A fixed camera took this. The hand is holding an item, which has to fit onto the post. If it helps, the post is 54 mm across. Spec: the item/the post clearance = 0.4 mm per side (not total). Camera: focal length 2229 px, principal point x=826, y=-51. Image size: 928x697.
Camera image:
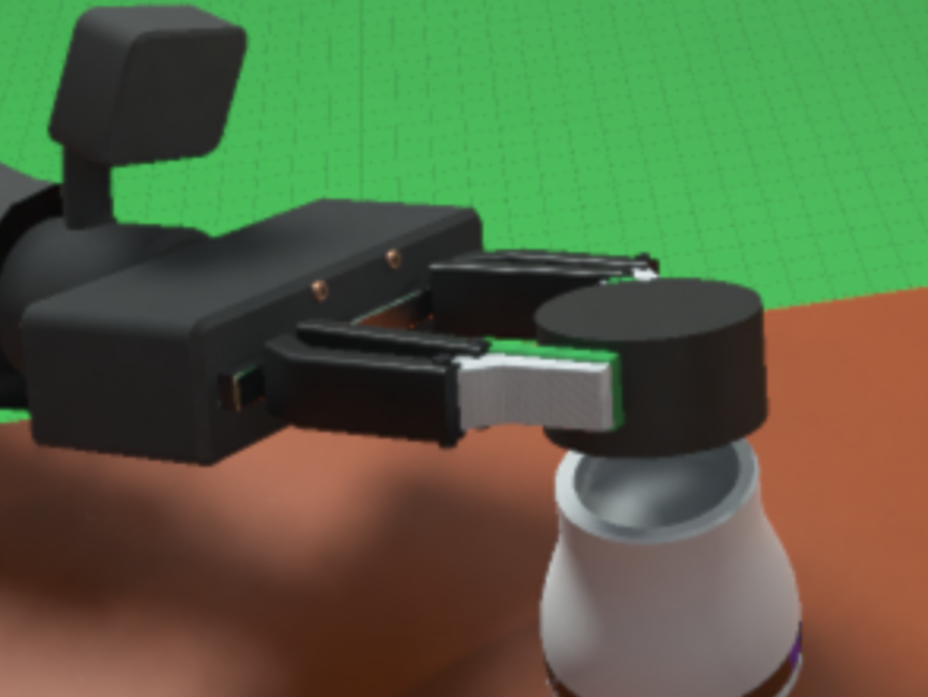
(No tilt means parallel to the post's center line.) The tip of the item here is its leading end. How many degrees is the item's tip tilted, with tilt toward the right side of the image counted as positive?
-2°
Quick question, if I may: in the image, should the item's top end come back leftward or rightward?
It should come back 2° leftward.
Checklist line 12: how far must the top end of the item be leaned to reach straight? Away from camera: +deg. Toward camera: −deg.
-19°
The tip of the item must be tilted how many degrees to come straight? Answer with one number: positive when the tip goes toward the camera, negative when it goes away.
-19°
